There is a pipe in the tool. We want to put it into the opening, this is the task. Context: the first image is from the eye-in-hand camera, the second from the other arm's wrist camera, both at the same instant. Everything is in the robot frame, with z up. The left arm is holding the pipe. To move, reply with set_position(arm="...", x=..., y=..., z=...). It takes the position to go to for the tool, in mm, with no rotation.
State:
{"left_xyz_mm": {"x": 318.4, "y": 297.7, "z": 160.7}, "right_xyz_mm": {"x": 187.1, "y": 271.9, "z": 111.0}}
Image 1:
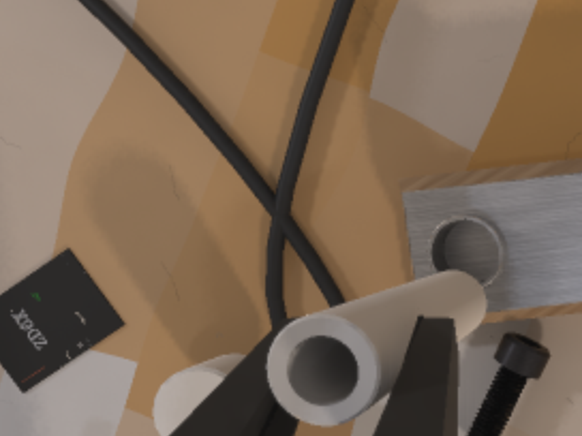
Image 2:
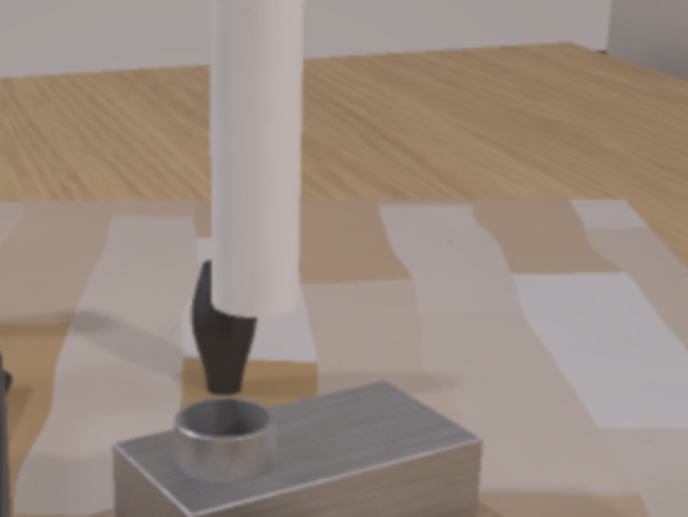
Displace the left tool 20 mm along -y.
set_position(arm="left", x=318.4, y=277.7, z=160.7)
